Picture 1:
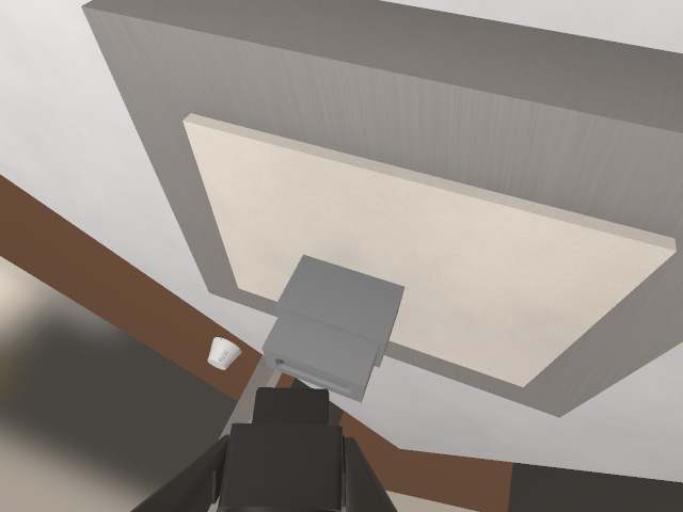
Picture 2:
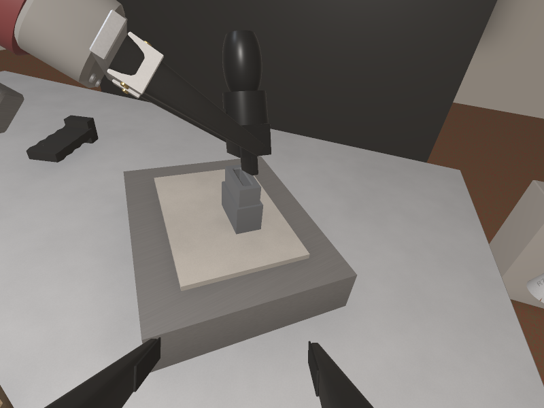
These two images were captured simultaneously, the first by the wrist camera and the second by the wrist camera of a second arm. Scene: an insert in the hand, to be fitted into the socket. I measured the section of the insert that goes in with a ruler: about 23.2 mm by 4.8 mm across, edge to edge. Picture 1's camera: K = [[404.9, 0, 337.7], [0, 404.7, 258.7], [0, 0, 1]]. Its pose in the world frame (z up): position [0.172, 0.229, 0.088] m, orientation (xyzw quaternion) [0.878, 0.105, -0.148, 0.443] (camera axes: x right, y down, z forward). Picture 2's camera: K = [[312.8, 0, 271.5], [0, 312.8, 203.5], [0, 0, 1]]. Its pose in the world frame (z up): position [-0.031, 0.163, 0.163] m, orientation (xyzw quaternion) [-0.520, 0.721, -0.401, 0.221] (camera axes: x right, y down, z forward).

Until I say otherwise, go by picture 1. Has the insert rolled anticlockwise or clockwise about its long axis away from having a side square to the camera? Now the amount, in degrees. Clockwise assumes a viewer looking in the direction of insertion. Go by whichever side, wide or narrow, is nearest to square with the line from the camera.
6° anticlockwise
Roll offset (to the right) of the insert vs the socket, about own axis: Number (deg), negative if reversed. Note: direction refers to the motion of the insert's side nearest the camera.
0
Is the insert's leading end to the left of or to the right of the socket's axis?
Left
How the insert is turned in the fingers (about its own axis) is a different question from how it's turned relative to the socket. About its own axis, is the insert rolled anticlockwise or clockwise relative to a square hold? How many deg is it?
0°
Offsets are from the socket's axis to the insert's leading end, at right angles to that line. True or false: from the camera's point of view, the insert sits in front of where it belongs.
False
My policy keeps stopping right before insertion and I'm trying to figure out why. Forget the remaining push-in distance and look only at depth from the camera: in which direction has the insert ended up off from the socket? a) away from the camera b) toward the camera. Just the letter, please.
a
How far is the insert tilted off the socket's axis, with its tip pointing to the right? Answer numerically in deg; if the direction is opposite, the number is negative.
-19
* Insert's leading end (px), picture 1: (293, 390)
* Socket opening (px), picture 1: (312, 375)
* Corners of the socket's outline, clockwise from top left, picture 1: (277, 359), (348, 386), (347, 392), (279, 366)
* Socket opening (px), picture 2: (242, 176)
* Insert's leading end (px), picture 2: (249, 172)
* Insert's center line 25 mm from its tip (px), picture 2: (247, 136)
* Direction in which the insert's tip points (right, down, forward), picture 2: [0.04, 0.95, 0.31]
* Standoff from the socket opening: 5.5 mm
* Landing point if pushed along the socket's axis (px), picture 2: (249, 178)
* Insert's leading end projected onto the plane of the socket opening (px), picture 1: (300, 374)
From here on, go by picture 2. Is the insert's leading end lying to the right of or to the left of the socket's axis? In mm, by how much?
4.9 mm right
